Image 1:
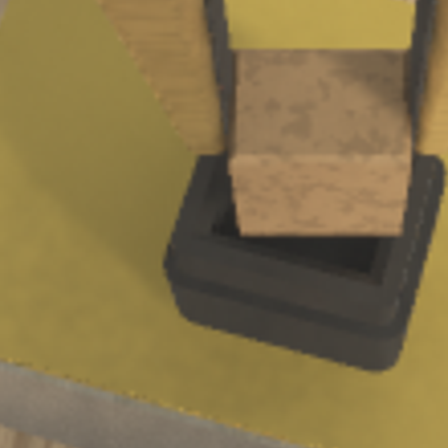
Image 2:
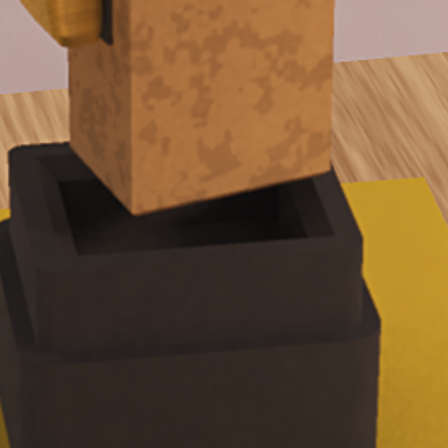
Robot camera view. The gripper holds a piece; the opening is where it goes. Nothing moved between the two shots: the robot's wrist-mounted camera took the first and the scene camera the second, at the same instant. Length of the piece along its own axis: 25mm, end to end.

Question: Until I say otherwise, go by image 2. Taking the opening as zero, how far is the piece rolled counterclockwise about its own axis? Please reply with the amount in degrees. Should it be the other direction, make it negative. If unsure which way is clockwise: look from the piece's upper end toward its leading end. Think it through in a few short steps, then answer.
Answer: Across its leading end, its midline runs from (107, 184) to (288, 145)
Matched to the opening, that would run from (100, 171) to (297, 157)
So it's rolled about 16° counterclockwise
=> +16
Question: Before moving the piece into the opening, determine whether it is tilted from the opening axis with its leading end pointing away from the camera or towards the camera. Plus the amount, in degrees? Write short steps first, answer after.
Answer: If it were straight, the piece would be seen about 62° from end-on
It's seen about 62° from end-on
Its upper end leans 62 - 62 = 0°
=> 0°
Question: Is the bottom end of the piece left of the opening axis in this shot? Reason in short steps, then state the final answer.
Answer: Leading end at (199, 164), opening at (182, 195)
Gap along the axis ≈ 2.9 mm
Pushed straight in, it lands at (199, 190)
Its miss has a component of 17.1 px right
Scale that way ≈ 10.07 px/mm
Offset = 17.1 / 10.07 = 1.7 mm
=> no
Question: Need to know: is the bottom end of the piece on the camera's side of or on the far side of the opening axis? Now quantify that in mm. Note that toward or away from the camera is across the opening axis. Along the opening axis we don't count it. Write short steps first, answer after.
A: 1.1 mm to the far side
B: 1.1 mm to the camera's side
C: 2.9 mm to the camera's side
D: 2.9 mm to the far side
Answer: Image 2: leading end at (199, 164), opening at (182, 195)
Image 1: leading end at (320, 183), opening at (305, 193)
Let g be the gap along the axis, d the offset away from image 2's camera, and s the offset to the right in image 2
s ≈ 1.7 mm
In image 2 it looks 3.1 mm out along the axis: 0.88 g + 0.48 d = 3.1
In image 1 it looks 1.3 mm out along the axis: 0.38 g + 0.83 d - 0.42 s = 1.3
Solving: g = 2.9 mm, d = 1.1 mm
=> A
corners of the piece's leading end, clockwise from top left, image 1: (248, 137), (392, 137), (394, 230), (246, 230)
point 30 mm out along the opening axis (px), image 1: (303, 97)
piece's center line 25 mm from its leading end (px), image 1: (320, 103)
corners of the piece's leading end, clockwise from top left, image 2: (79, 154), (258, 116), (319, 174), (136, 215)
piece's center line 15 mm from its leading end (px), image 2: (199, 26)
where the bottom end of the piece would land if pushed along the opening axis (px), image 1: (320, 191)
